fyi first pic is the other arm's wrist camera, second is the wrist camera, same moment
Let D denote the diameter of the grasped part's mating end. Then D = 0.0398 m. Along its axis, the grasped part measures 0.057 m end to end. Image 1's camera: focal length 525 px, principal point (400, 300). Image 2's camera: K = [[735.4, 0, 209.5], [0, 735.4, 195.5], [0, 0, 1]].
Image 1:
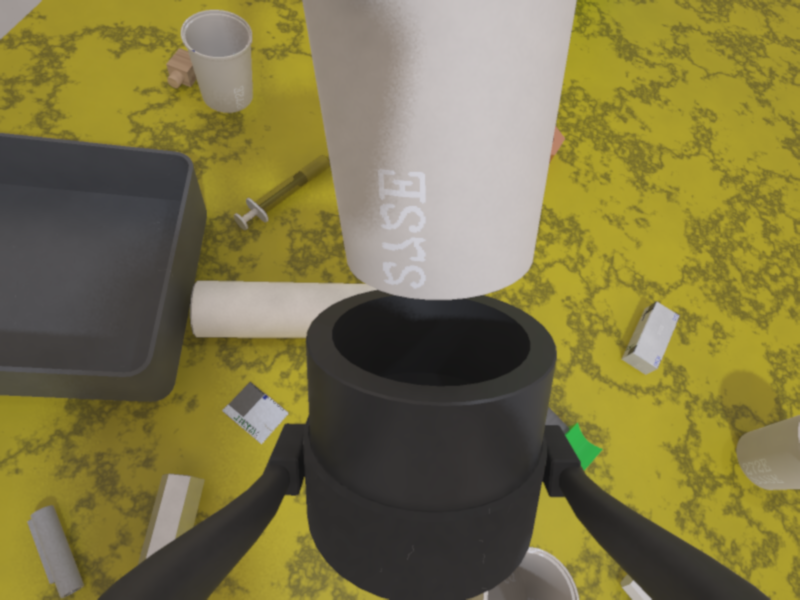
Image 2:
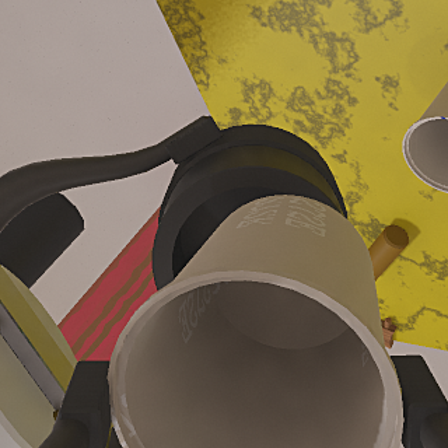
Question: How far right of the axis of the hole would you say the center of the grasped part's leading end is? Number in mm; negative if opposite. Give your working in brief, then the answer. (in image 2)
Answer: Leading end at (287, 275), hole at (252, 264)
Gap along the axis ≈ 15.1 mm
Pushed straight in, it lands at (284, 252)
Its miss has a component of 32.8 px right
Scale that way ≈ 3.9 px/mm
Offset = 32.8 / 3.9 = 8.4 mm
Answer: 8.4
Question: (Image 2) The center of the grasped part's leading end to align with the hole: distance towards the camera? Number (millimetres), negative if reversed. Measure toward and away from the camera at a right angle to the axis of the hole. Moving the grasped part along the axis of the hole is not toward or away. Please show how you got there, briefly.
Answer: Image 2: leading end at (287, 275), hole at (252, 264)
Image 1: leading end at (438, 251), hole at (430, 332)
Let g be the gap along the axis, d the offset away from image 2's camera, and s the offset to the right in image 2
s ≈ 8.4 mm
In image 2 it looks 2.5 mm out along the axis: 0.37 g + 0.93 d - 0.06 s = 2.5
In image 1 it looks 17.5 mm out along the axis: 0.89 g - 0.18 d + 0.42 s = 17.5
Solving: g = 15.1 mm, d = -2.8 mm
Answer: -2.8
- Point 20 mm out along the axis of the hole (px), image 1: (436, 242)
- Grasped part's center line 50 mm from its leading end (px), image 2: (255, 387)
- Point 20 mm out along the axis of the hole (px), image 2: (252, 296)
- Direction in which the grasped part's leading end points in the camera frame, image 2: [0.21, -0.29, 0.94]
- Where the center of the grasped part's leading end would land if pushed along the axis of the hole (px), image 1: (434, 314)
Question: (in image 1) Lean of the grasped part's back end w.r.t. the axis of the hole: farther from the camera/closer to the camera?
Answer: Closer
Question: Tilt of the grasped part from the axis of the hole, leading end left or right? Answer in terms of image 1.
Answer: Right
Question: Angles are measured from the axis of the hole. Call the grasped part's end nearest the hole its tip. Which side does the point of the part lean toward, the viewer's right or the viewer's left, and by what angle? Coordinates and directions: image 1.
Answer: The viewer's right, 4°
